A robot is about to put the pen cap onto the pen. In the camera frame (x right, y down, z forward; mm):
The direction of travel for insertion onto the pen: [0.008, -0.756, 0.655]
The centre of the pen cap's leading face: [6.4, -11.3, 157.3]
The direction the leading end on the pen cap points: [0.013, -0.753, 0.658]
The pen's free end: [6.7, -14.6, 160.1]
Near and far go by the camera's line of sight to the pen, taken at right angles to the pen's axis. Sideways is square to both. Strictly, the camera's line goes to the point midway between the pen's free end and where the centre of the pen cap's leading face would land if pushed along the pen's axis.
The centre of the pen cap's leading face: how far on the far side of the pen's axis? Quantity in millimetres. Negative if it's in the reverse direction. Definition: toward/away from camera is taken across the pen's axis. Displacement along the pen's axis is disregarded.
-0.1
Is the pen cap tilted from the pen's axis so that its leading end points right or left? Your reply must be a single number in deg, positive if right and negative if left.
0
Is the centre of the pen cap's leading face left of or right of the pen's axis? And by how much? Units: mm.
Left, 0.2 mm
